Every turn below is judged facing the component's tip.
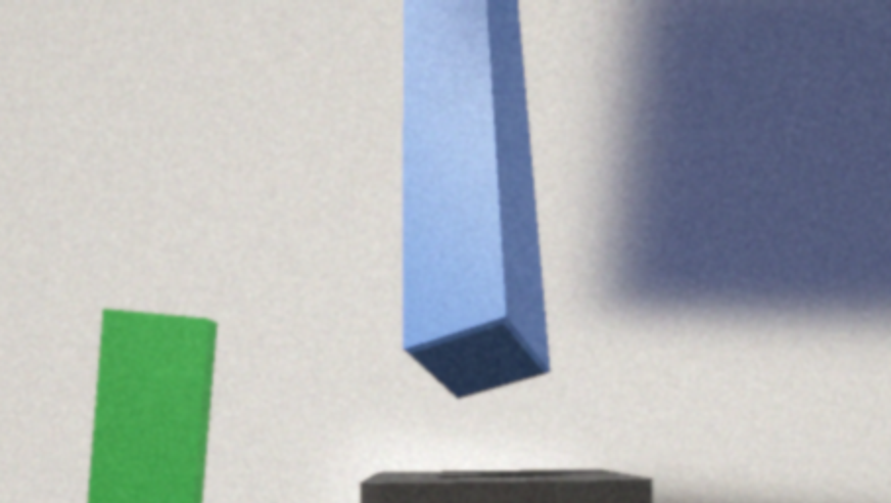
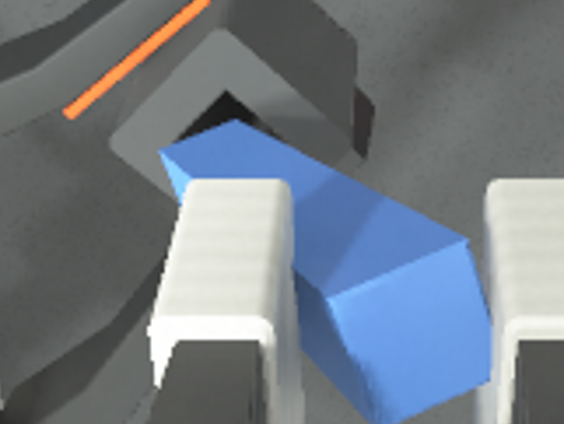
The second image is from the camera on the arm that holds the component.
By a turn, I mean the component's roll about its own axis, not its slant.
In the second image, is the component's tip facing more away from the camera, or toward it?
away

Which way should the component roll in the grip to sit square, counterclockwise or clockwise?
counterclockwise
